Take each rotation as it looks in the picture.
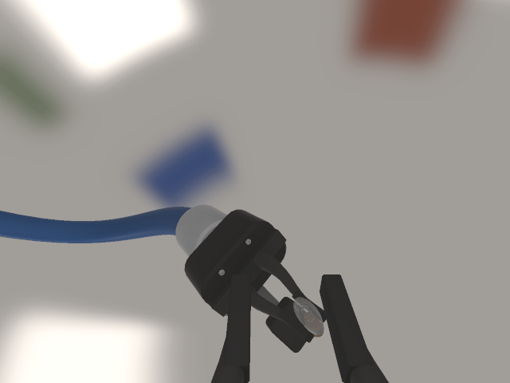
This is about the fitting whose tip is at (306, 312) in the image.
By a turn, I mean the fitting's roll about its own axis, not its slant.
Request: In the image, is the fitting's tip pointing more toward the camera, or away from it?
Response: toward
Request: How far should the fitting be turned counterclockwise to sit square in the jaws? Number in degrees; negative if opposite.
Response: 11
